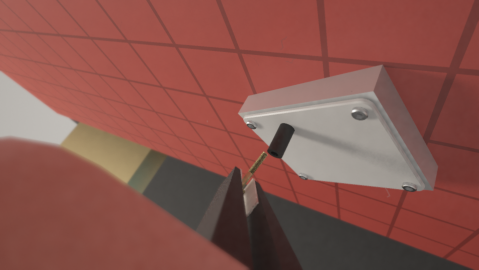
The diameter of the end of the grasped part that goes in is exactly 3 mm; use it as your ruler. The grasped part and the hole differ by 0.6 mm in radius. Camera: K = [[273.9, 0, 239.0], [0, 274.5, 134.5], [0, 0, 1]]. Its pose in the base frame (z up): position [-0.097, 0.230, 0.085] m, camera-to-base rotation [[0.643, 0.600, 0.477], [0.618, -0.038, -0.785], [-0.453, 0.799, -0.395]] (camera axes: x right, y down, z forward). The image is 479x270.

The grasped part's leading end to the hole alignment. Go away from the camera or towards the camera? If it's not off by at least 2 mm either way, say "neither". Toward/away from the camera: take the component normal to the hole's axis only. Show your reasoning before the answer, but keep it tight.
Leading end at (265, 153), hole at (274, 153)
Gap along the axis ≈ 0.4 mm
Pushed straight in, it lands at (265, 153)
Its miss has a component of 3.2 px away from the camera
Scale that way ≈ 0.78 px/mm
Offset = 3.2 / 0.78 = 4.1 mm
So: Towards

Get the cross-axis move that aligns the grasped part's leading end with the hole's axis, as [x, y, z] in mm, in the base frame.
[0.7, 5.8, 0.0]

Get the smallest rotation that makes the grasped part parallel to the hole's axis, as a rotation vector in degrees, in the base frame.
[-8, 6, 0]

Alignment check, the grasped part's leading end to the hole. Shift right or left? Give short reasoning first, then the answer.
Leading end at (265, 153), hole at (274, 153)
Gap along the axis ≈ 0.4 mm
Pushed straight in, it lands at (265, 153)
Its miss has a component of 8.5 px left
Scale that way ≈ 2.03 px/mm
Offset = 8.5 / 2.03 = 4.2 mm
So: Right

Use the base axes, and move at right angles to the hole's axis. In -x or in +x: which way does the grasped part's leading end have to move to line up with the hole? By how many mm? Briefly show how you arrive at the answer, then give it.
Move right ≈ 4.2 mm, along [0.77, 0.63, 0.00]
Move away from the camera ≈ -4.0 mm, along [0.63, -0.77, 0.00]
x: 4.2 × 0.77 + -4.0 × 0.63 = 0.7 mm
So: +x, 0.7 mm

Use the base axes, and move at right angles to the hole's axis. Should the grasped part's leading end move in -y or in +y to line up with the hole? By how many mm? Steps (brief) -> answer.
Move right ≈ 4.2 mm, along [0.77, 0.63, 0.00]
Move away from the camera ≈ -4.0 mm, along [0.63, -0.77, 0.00]
y: 4.2 × 0.63 + -4.0 × -0.77 = 5.7 mm
So: +y, 5.7 mm

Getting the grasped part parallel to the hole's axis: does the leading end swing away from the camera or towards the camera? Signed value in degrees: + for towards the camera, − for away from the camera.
-3

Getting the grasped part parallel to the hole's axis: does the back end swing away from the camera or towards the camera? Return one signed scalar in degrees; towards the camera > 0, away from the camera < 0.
3
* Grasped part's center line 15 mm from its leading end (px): (247, 176)
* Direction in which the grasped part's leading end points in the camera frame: [0.60, -0.73, 0.33]
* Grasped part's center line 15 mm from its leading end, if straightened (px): (252, 179)
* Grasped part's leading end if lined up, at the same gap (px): (274, 154)
